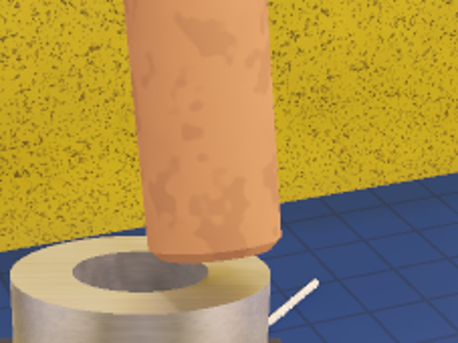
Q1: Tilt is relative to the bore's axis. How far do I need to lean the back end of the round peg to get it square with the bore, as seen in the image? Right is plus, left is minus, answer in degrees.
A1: 6.1°
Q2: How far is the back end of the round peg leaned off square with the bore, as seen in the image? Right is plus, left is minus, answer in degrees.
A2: -6.1°
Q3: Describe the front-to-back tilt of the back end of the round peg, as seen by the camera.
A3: Leaning away from the camera
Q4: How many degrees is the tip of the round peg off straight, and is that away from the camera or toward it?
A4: 7.0°, toward the camera
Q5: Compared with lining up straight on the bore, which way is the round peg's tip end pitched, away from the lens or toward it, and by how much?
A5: Toward the lens, 7.0°
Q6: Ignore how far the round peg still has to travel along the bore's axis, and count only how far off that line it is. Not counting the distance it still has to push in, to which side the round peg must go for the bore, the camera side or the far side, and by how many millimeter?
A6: To the far side, 2 mm.
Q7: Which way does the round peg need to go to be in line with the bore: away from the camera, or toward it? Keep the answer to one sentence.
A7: It needs to go away from the camera.
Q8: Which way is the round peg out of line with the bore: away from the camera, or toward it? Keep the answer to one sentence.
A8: It is out of line toward the camera.
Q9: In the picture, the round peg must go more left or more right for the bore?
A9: More left
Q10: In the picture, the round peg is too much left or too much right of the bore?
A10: Too much right
